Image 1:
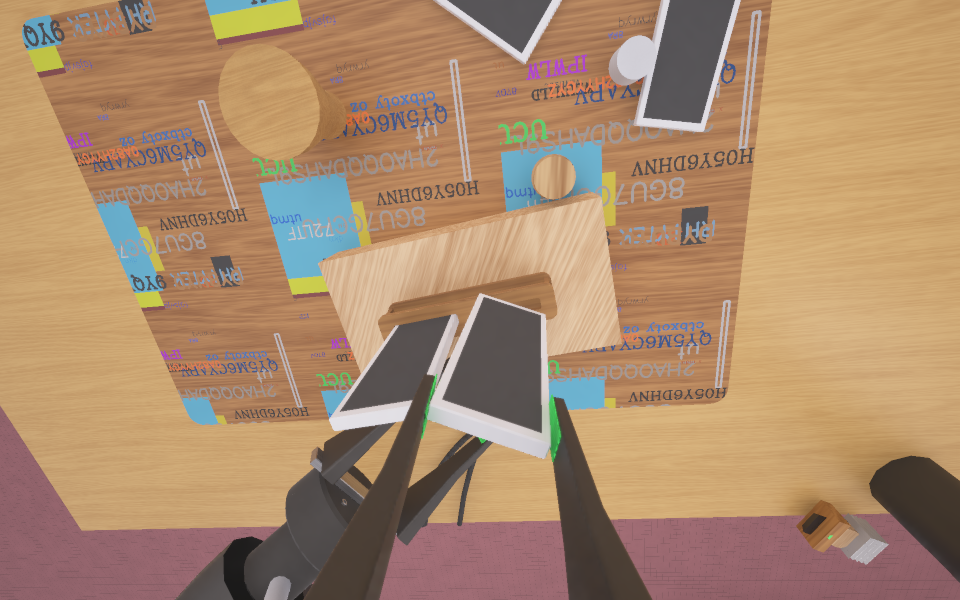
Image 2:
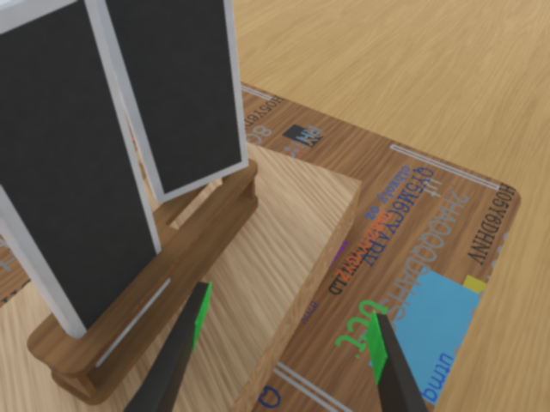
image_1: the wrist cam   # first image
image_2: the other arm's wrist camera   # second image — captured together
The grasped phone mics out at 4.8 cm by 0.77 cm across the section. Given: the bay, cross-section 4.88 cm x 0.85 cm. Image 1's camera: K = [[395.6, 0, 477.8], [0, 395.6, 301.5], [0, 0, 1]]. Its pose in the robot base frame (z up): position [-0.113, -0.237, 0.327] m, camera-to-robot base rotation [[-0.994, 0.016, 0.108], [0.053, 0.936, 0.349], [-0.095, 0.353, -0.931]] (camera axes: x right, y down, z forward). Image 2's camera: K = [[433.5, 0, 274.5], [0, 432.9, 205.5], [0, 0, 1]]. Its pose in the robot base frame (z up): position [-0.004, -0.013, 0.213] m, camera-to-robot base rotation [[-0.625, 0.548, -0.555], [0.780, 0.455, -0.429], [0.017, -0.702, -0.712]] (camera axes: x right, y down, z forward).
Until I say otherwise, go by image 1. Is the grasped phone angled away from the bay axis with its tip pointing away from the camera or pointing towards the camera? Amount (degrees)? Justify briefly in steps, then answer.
Tip at (511, 308)
50 mm back along its center line: (505, 338)
If it were straight, that would be at (509, 340)
The difference has a component of 1.5 px towards the camera
At about 1.57 px/mm, that's 1.5 / 1.57 = 1.0 mm
Its rear end leans asin(1.0 / 50) = 1° that way, so its tip points away from the camera
Answer: 1° away
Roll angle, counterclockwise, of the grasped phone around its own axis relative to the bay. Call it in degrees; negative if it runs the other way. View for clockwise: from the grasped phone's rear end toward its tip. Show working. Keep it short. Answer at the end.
Across its tip, its midline runs from (478, 297) to (543, 318)
Matched to the bay, that would run from (478, 314) to (544, 302)
So it's rolled about 30° clockwise
Answer: -30
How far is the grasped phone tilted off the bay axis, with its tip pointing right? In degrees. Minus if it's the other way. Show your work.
Tip at (511, 308)
50 mm back along its center line: (505, 338)
If it were straight, that would be at (509, 340)
The difference has a component of 4.3 px left
At about 1.75 px/mm, that's 4.3 / 1.75 = 2.5 mm
Its rear end leans asin(2.5 / 50) = 3° that way, so its tip points right
Answer: 3
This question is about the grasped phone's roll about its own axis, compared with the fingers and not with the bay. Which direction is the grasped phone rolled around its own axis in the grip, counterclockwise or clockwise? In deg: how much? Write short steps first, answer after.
Across its tip, its midline runs from (478, 297) to (543, 318)
Square in the fingers, that would run from (478, 301) to (544, 315)
So it's rolled about 6° clockwise
Answer: 6° clockwise
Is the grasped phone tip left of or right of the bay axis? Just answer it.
Right
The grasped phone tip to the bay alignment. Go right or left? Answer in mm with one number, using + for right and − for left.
-3.1
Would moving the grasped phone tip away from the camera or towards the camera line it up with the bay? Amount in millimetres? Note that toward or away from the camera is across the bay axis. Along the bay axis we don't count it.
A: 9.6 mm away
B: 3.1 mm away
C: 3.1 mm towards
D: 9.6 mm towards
B
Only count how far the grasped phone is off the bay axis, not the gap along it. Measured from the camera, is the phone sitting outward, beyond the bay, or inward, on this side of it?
Inward
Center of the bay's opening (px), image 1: (506, 309)
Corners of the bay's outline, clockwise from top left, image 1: (471, 310), (539, 297), (541, 308), (474, 321)
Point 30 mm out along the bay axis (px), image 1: (505, 327)
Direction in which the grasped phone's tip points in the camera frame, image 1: [0.14, -0.33, 0.93]
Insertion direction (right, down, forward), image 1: [0.09, -0.35, 0.93]
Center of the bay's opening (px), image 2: (202, 194)
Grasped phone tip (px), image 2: (202, 180)
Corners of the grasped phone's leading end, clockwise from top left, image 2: (154, 195), (241, 159), (247, 166), (159, 204)
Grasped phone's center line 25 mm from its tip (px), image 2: (193, 139)
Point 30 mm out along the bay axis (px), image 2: (195, 144)
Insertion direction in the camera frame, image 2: [-0.02, 0.70, 0.71]
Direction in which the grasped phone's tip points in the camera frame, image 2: [0.03, 0.68, 0.73]
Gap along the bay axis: 4.7 mm
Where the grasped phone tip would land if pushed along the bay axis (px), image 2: (203, 187)
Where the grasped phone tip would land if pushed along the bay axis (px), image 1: (511, 305)
